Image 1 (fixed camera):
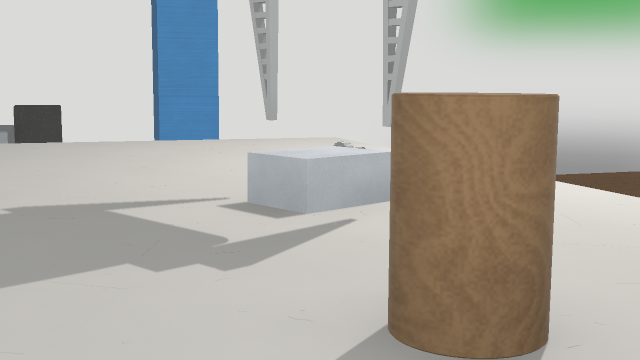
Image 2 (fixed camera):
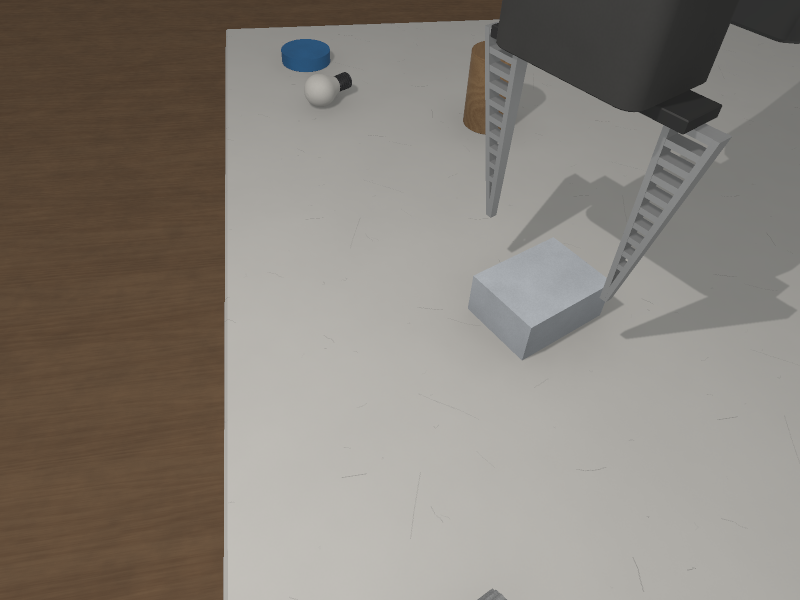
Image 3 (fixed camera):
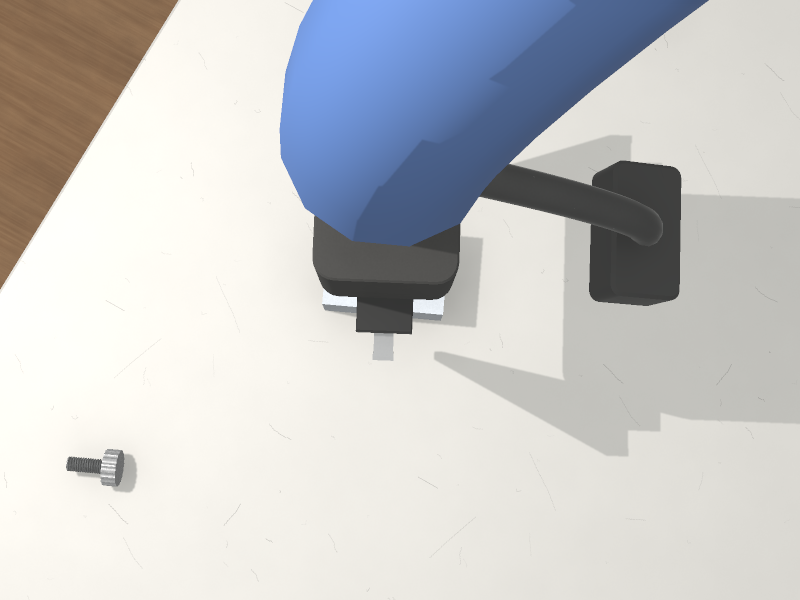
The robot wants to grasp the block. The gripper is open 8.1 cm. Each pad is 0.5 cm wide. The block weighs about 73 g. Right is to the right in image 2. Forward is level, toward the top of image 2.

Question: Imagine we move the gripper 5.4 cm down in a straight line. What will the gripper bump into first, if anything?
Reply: The table
